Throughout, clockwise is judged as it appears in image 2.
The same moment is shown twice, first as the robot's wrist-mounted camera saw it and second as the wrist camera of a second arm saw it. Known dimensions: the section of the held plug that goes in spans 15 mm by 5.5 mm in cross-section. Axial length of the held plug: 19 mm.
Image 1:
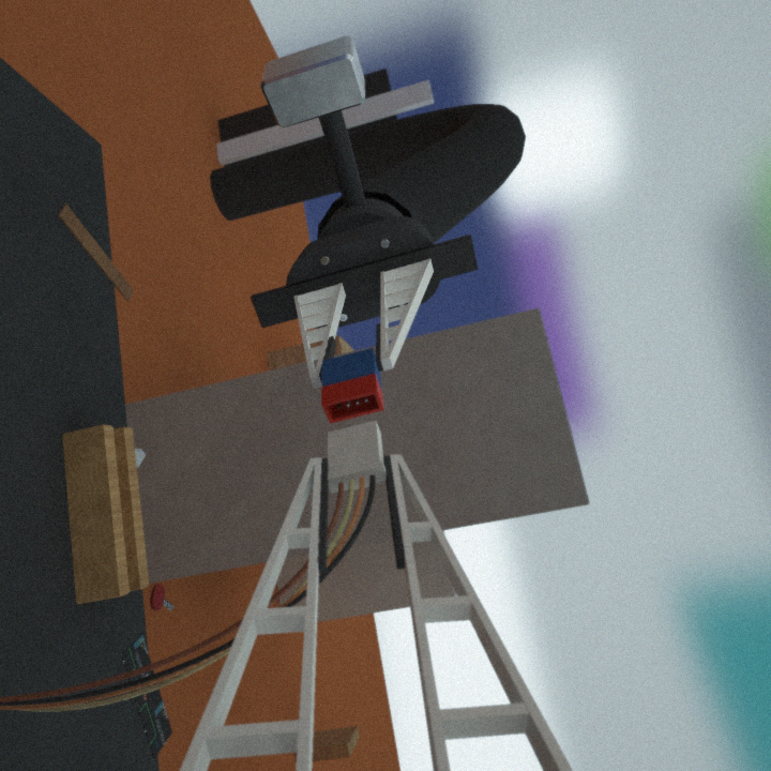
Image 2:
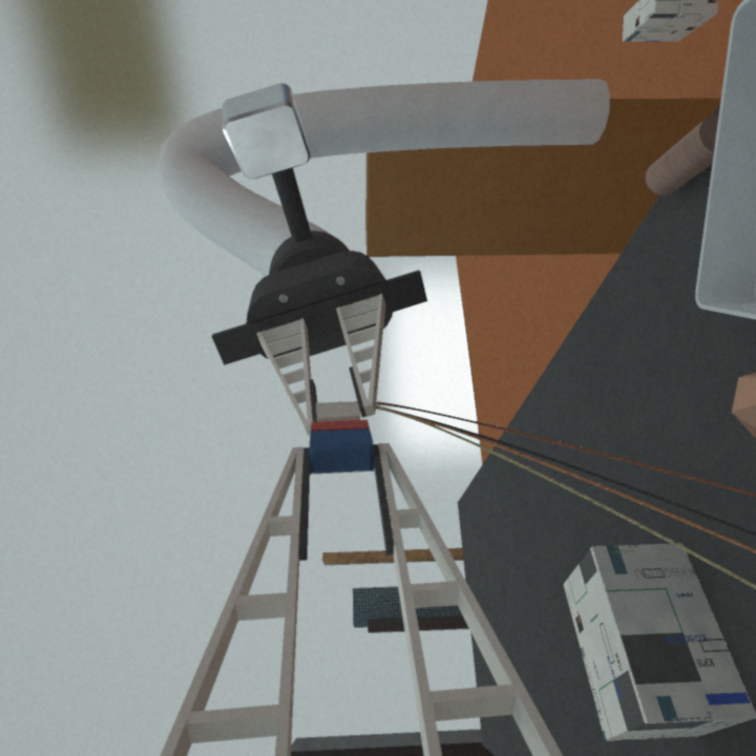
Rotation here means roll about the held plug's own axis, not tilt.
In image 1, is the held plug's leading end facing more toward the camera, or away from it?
Away
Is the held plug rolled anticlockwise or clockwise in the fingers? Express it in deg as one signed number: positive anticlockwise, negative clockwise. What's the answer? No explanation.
-16
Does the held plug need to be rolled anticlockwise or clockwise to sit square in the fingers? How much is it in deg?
16 degrees anticlockwise
